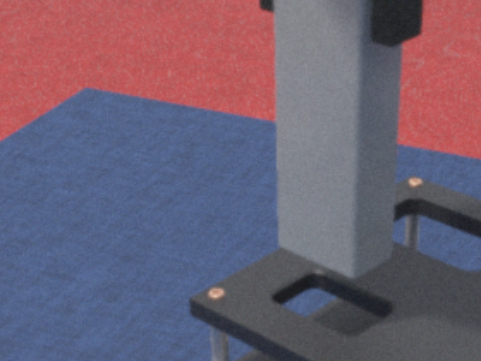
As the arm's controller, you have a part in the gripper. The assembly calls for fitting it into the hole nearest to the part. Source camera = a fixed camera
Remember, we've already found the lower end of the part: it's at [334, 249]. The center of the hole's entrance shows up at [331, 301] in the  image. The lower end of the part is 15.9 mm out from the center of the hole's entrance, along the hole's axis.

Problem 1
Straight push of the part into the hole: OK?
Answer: Yes. It's lined up and straight, so slide it straight in.
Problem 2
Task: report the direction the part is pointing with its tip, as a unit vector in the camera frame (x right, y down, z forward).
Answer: [0.01, 0.79, 0.61]
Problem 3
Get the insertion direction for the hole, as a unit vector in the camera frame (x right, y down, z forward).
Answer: [0.01, 0.79, 0.61]
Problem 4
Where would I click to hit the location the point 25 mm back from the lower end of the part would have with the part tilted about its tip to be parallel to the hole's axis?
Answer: [336, 163]
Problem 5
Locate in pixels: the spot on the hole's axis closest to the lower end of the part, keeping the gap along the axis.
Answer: [332, 250]
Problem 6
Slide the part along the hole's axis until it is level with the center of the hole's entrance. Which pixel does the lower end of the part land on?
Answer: [333, 300]
